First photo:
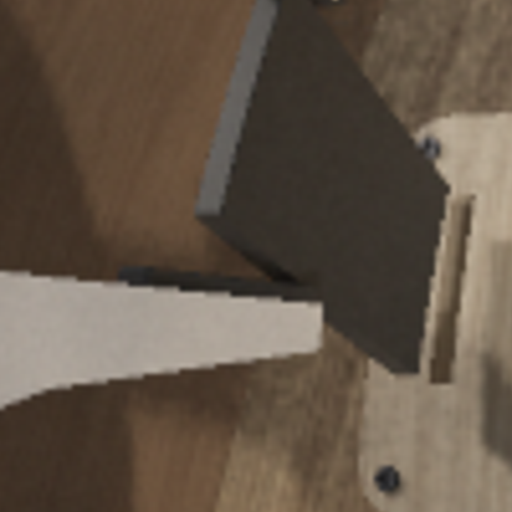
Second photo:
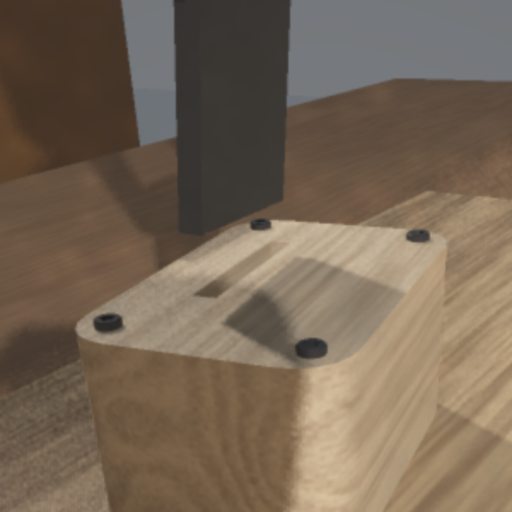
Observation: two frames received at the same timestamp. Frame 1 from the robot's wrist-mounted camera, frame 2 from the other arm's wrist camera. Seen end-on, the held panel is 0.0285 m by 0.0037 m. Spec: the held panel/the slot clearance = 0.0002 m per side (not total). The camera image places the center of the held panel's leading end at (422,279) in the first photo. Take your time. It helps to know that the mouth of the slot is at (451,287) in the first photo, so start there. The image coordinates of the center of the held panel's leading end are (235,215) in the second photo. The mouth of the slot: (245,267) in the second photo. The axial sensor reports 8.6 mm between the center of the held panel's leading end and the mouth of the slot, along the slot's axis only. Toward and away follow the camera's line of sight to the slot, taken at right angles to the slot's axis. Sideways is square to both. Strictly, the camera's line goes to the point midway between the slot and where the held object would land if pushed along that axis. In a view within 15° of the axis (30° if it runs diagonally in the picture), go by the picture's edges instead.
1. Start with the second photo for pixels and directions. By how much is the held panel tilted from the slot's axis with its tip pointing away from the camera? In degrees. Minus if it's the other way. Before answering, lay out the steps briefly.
If it were straight, the held panel would be seen about 76° from end-on
It's seen about 77° from end-on
Its tail end leans 77 - 76 = 1° away from the camera, so its tip points towards the camera
Answer: -1
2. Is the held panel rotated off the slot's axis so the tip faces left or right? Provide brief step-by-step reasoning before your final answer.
Tip at (235,215)
20 mm back along its center line: (236,73)
If it were straight, that would be at (224,73)
The difference has a component of 12.2 px right
At about 7.0 px/mm, that's 12.2 / 7.0 = 1.7 mm
Its tail end leans asin(1.7 / 20) = 5° that way, so its tip points left
Answer: Left
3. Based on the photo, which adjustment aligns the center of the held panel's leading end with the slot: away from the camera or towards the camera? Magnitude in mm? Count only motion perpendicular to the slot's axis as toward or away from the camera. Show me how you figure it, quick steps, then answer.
The second photo: tip at (235,215), slot at (245,267)
The first photo: tip at (422,279), slot at (451,287)
Let g be the gap along the axis, d the offset away from the second photo's camera, and s the offset to the right in the second photo
s ≈ -1.0 mm
In the second photo it looks 7.9 mm out along the axis: 0.95 g + 0.3 d = 7.9
In the first photo it looks 4.1 mm out along the axis: 0.52 g + 0.72 d - 0.46 s = 4.1
Solving: g = 8.7 mm, d = -1.2 mm
Answer: Away, 1.2 mm
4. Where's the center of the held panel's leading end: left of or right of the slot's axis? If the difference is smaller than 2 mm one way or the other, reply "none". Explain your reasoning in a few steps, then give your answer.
Tip at (235,215), slot at (245,267)
Gap along the axis ≈ 8.6 mm
Pushed straight in, it lands at (239,269)
Its miss has a component of 6.1 px left
Scale that way ≈ 6.2 px/mm
Offset = 6.1 / 6.2 = 1.0 mm
Answer: none
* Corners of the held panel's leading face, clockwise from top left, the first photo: (429,187), (451,187), (418,377), (395,376)
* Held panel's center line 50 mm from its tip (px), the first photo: (260,110)
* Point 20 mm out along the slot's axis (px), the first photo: (390,243)
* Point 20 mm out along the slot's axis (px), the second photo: (236,136)
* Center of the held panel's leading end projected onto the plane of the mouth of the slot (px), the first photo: (447,297)
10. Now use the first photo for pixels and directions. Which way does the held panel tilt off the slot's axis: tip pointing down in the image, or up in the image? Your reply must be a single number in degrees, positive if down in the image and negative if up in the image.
5
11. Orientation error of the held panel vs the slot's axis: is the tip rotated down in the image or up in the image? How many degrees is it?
Down, 5°
